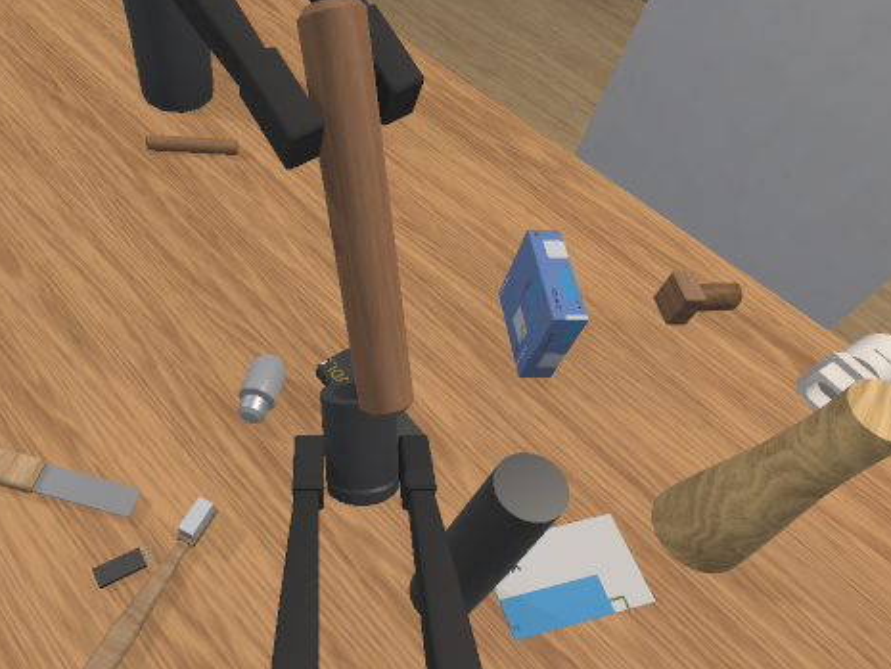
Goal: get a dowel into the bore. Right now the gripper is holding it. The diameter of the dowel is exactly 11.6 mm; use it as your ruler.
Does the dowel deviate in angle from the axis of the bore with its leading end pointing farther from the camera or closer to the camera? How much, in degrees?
Farther, 3 degrees

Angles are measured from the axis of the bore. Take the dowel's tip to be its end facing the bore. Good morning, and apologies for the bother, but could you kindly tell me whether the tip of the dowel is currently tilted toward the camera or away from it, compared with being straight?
Away

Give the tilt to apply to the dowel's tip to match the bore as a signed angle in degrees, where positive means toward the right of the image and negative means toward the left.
-6°

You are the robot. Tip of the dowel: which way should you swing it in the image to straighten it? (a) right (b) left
b

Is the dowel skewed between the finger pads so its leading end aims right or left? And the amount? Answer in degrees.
Left, 11 degrees

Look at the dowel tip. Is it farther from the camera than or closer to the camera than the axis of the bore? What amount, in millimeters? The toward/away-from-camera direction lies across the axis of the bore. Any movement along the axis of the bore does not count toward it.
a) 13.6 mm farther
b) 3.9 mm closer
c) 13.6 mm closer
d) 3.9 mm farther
c
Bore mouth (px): [358, 390]
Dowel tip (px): [387, 408]
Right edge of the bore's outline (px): [383, 389]
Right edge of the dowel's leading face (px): [407, 405]
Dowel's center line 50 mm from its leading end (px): [351, 153]
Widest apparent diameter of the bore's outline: 51 px
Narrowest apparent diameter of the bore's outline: 17 px
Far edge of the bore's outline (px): [358, 382]
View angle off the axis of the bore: 70 degrees
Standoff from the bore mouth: 0.6 mm
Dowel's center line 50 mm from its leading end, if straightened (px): [380, 149]
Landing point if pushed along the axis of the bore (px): [387, 411]
